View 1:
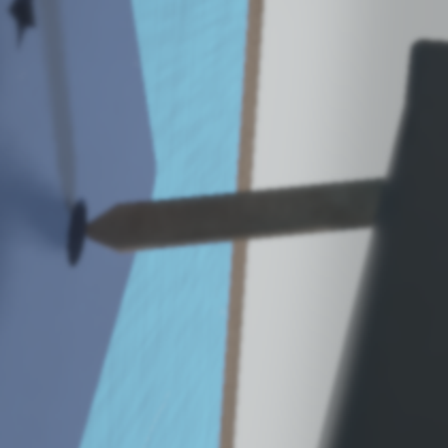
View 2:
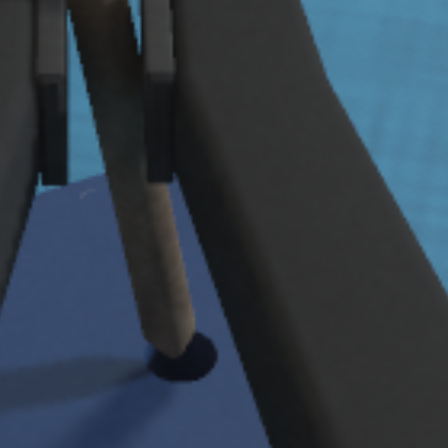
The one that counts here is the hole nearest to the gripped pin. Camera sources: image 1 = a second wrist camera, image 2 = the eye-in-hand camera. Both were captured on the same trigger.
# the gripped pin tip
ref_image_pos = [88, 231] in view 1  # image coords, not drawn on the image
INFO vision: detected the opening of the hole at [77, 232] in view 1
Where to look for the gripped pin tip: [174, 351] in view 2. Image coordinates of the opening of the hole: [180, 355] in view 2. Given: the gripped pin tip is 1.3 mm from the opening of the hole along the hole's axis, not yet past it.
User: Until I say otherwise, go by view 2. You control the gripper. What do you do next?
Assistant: Swing the gripped pin's rear end 9° right and 4° to the near side, pivoting on its leading end. Move the gripped pin 0.7 mm to the far side. Then push it straight in.
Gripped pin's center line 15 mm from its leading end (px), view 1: [249, 215]
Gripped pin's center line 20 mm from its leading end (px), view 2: [135, 174]
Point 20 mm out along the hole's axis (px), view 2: [182, 190]
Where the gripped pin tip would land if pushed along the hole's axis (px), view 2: [174, 361]
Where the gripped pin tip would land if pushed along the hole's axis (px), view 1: [75, 230]
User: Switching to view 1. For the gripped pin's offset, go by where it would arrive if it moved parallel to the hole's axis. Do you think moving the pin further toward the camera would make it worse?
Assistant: Yes
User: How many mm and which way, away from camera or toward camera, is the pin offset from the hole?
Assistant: 0.9 mm toward the camera.
